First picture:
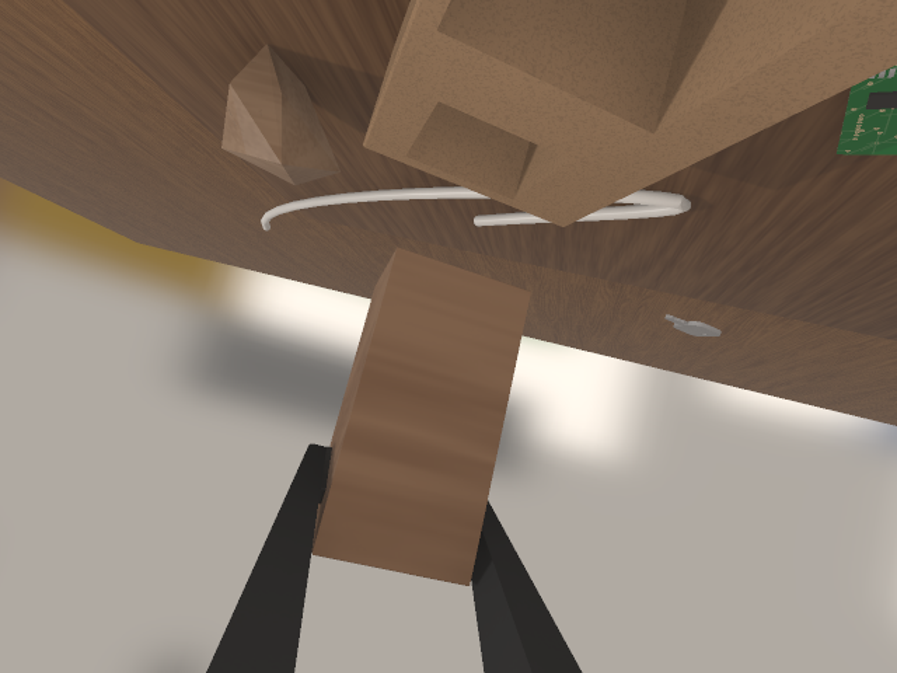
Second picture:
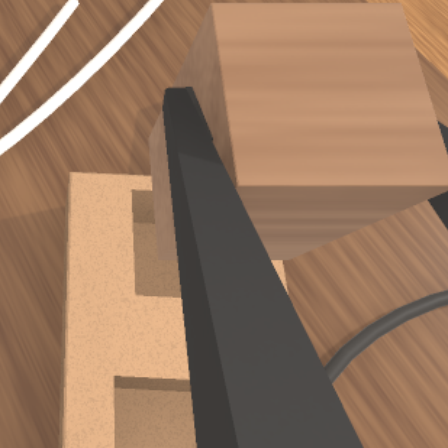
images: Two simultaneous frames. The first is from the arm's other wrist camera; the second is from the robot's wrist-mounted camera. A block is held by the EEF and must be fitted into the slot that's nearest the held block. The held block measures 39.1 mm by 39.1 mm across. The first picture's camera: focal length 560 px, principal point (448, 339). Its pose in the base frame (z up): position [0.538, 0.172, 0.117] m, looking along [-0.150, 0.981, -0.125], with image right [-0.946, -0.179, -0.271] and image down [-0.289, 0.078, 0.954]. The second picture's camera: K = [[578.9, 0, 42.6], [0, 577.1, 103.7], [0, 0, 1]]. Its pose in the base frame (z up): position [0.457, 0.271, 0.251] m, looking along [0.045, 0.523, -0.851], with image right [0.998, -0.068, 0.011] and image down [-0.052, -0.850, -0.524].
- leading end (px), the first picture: (446, 288)
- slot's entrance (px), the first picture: (481, 157)
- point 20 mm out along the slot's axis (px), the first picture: (464, 217)
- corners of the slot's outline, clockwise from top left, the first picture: (438, 101), (570, 159), (513, 200), (405, 156)
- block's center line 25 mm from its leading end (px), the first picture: (427, 367)
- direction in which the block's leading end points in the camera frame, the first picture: [0.23, -0.94, 0.24]
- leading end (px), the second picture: (215, 197)
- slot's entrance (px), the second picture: (187, 242)
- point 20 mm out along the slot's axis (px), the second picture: (200, 224)
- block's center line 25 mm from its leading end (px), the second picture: (239, 172)
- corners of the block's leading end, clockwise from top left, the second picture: (148, 139), (267, 139), (288, 260), (157, 260)
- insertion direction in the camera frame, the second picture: [-0.01, 0.52, 0.85]
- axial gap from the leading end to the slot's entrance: 4.29 cm
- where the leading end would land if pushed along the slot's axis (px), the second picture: (185, 240)
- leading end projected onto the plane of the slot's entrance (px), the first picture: (483, 159)
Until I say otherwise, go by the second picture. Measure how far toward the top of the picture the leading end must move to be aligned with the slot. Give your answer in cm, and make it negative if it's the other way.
-0.06
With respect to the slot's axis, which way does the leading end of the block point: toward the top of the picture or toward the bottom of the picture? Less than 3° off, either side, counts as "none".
up
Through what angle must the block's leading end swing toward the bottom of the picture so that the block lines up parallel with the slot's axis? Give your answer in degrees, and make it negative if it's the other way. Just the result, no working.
7
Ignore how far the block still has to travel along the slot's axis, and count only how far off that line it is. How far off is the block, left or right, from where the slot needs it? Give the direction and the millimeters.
1.0 mm left
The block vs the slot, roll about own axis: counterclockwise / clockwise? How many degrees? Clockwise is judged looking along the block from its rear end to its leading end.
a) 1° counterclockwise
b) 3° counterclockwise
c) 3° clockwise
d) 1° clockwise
b
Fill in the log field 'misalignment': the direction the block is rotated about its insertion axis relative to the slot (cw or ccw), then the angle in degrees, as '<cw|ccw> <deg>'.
ccw 3
